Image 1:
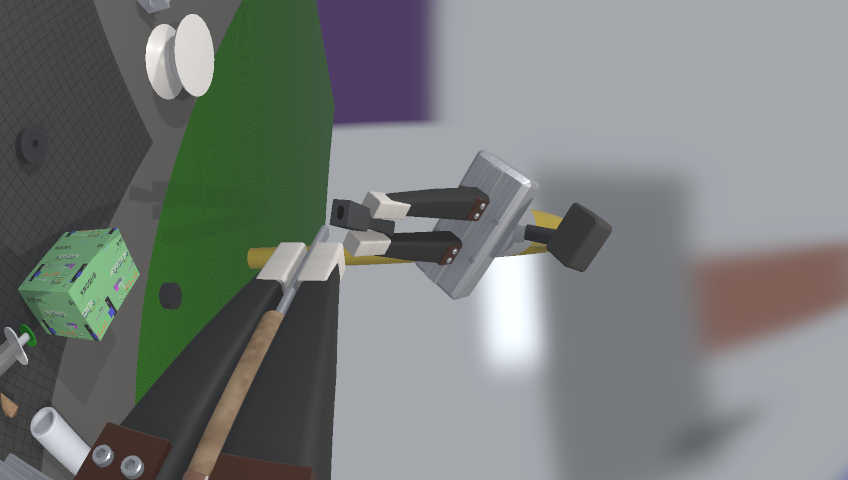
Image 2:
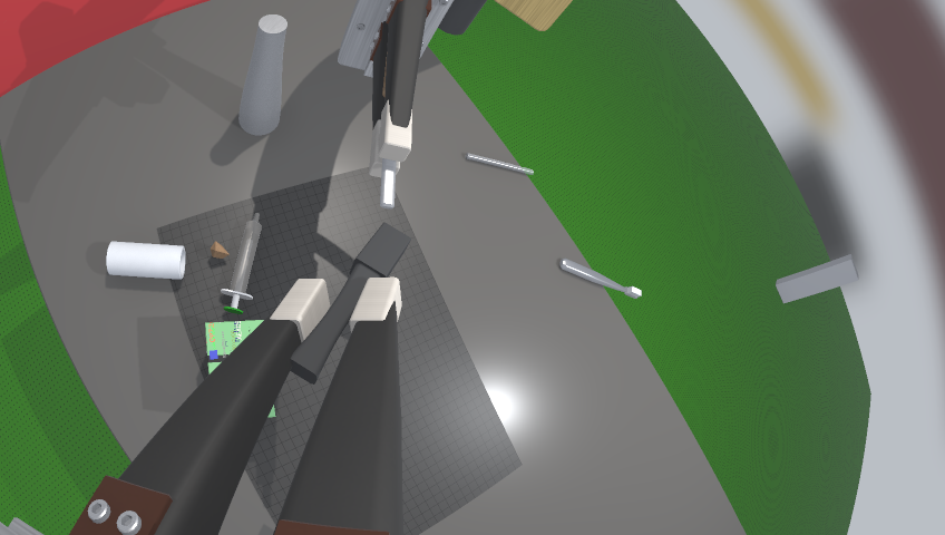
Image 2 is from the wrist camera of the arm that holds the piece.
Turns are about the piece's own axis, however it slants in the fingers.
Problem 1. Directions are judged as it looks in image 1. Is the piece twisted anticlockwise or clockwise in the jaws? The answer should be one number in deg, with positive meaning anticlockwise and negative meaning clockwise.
28.7

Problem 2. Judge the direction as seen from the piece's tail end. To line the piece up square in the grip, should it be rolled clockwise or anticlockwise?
Anticlockwise
